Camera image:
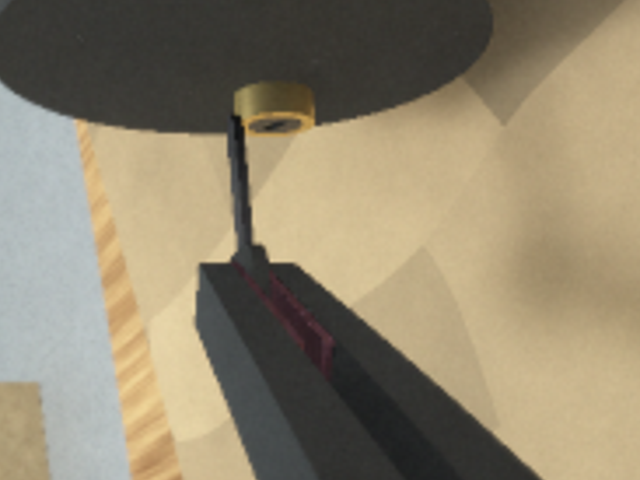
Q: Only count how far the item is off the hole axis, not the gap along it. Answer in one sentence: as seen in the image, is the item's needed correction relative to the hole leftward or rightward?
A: Its needed correction is rightward.

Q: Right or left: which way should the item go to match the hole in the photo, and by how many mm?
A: Right, 9.3 mm

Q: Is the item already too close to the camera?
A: Yes
